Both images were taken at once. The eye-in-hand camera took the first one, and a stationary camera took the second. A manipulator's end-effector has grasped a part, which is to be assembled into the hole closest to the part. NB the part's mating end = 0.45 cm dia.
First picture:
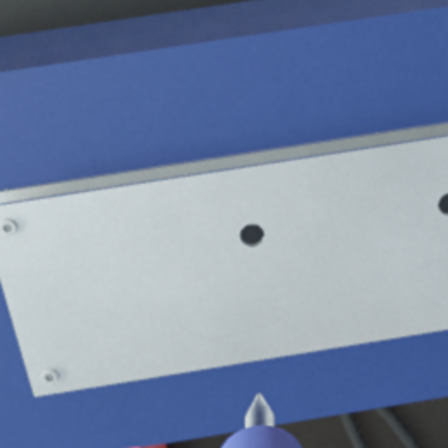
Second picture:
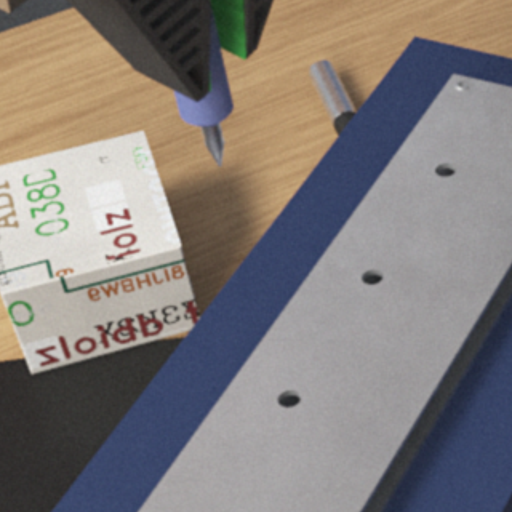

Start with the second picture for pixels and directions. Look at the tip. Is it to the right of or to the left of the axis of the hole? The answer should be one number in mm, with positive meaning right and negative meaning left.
-3.5
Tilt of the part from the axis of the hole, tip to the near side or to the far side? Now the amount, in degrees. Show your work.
If it were straight, the part would be seen about 51° from end-on
It's seen about 51° from end-on
Its tail end leans 51 - 51 = 0°
So: 0 degrees
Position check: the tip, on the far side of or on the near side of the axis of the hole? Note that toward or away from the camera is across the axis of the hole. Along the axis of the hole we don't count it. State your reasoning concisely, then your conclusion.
The second picture: tip at (220, 165), hole at (289, 398)
The first picture: tip at (259, 395), hole at (252, 235)
Let g be the gap along the axis, d the offset away from the second picture's camera, and s the offset to the right in the second picture
s ≈ -3.5 mm
In the second picture it looks 57.3 mm out along the axis: 0.68 g + 0.73 d = 57.3
In the first picture it looks 25.8 mm out along the axis: 0.39 g - 0.66 d + 0.65 s = 25.8
Solving: g = 79.5 mm, d = 4.4 mm
So: far side
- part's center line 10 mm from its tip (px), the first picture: (260, 432)
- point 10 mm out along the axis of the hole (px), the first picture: (252, 251)
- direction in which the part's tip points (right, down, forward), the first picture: [-0.09, -0.34, 0.94]
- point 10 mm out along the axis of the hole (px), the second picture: (283, 373)
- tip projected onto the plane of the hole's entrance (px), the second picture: (273, 391)
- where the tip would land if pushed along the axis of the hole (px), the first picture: (252, 215)
